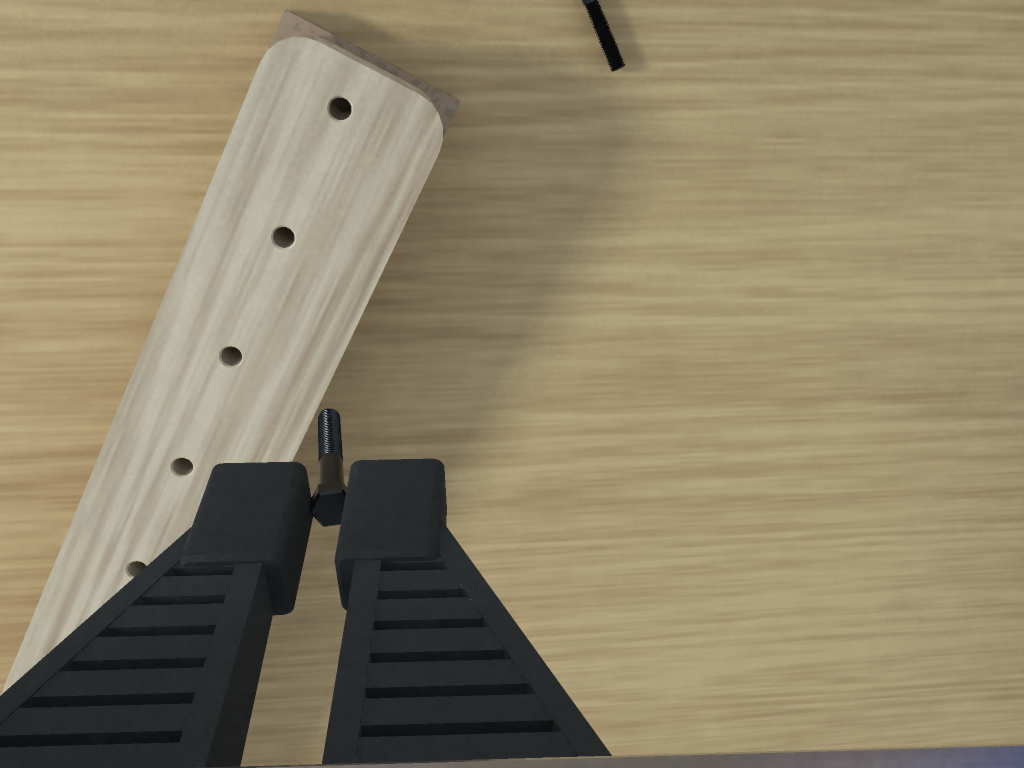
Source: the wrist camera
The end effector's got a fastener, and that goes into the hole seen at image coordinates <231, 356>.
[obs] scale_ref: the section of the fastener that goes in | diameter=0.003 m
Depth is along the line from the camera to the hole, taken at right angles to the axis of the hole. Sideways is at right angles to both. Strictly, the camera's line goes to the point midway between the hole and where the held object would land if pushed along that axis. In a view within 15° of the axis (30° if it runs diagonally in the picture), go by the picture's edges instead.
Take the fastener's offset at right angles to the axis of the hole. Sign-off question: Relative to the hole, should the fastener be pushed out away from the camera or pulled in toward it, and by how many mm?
Out away from the camera, 10.3 mm
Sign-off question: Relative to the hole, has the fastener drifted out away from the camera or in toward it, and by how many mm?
In toward the camera, 10.3 mm
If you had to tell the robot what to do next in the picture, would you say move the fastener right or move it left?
I'd say move it left.
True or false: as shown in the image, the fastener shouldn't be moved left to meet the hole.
False
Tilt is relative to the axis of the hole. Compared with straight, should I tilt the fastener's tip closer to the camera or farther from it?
Farther from the camera.
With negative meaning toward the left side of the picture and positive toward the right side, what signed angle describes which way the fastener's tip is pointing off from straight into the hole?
-5°
